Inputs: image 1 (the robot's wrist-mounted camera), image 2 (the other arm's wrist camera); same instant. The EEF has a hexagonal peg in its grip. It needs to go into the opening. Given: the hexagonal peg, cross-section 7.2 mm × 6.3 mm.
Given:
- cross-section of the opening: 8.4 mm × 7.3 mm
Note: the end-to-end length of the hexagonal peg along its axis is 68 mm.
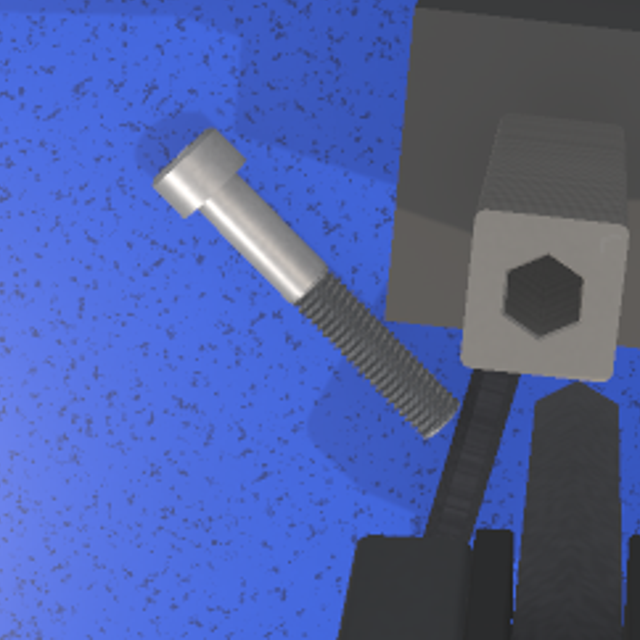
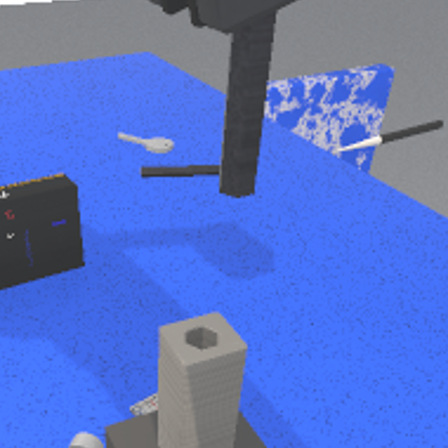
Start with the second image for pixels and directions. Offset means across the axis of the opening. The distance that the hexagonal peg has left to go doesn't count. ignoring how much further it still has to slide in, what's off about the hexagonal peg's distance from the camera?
it's too close
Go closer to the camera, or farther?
Farther.
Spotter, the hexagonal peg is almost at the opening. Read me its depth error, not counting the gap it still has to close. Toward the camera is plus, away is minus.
+1 mm
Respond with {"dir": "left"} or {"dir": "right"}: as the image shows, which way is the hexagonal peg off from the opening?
{"dir": "right"}
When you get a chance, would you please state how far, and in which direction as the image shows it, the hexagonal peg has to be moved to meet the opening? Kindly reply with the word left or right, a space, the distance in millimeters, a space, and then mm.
left 4 mm
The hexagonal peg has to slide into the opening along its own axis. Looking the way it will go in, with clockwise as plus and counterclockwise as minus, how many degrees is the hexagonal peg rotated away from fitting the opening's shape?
-4.0°
